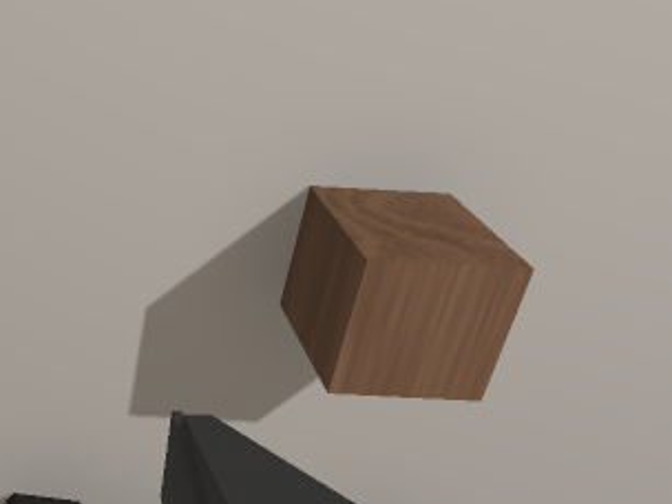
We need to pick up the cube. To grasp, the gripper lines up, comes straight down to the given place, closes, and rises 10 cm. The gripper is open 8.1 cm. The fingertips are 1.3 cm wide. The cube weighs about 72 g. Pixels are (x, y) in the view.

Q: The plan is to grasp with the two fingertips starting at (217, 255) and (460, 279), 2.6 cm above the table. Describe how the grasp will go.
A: A finger hits the cube on the way in.
